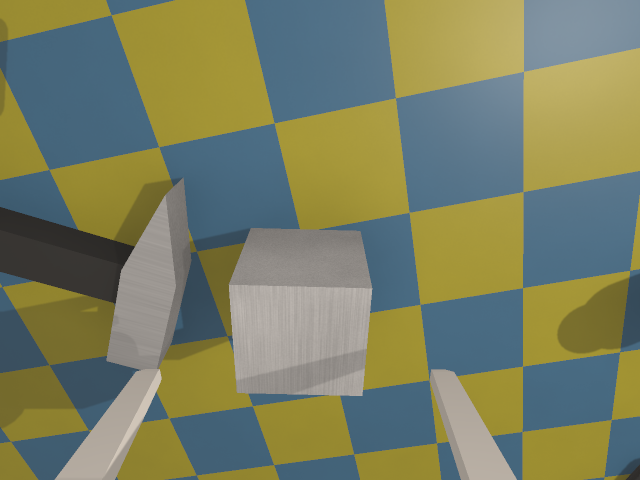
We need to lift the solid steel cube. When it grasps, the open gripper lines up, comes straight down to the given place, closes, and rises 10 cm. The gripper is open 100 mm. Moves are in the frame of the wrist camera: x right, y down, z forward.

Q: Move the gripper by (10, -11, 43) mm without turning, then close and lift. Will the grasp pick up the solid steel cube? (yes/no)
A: yes

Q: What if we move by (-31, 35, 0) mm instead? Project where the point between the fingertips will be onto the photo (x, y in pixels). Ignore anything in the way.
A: (211, 469)

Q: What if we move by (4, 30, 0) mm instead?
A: (306, 455)

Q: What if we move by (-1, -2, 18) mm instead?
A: (295, 355)

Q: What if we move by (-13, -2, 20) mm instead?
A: (267, 353)

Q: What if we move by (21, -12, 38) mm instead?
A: (346, 322)

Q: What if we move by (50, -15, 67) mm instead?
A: (397, 306)

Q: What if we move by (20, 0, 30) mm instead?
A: (345, 352)

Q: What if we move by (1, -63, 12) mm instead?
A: (299, 206)
